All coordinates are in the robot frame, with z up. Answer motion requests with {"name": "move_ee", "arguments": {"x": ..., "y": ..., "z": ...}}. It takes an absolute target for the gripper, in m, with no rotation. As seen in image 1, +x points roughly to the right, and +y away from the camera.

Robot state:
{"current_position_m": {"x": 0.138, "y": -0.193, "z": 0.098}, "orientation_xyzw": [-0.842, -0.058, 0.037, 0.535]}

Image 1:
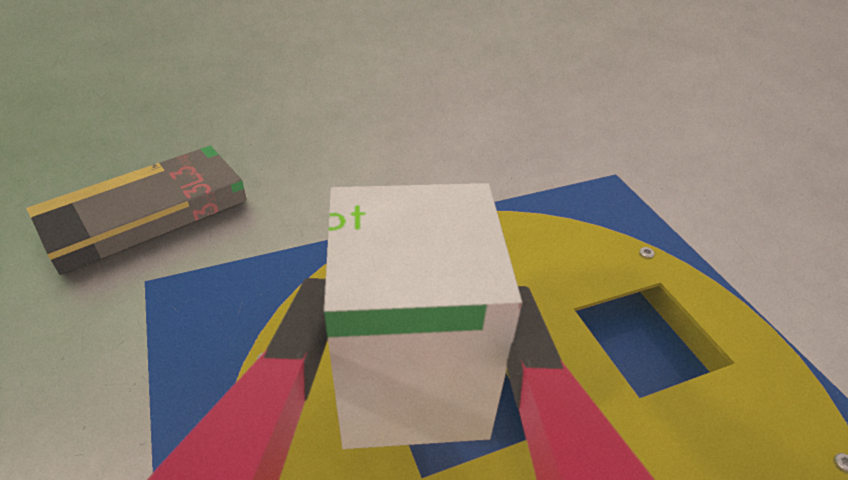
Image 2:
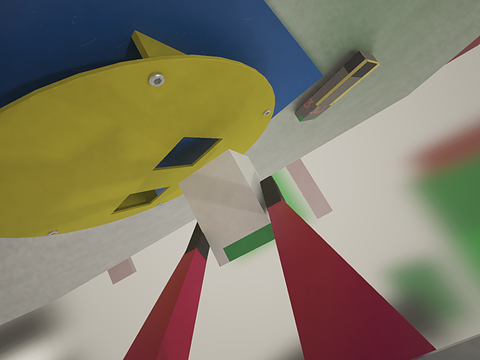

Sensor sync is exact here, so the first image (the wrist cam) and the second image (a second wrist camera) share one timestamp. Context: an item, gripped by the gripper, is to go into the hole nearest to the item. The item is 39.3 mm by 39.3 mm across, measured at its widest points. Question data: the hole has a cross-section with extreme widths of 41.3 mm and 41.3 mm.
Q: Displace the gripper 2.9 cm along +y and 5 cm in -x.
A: {"name": "move_ee", "arguments": {"x": 0.088, "y": -0.164, "z": 0.098}}

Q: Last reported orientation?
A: [-0.842, -0.058, 0.037, 0.535]
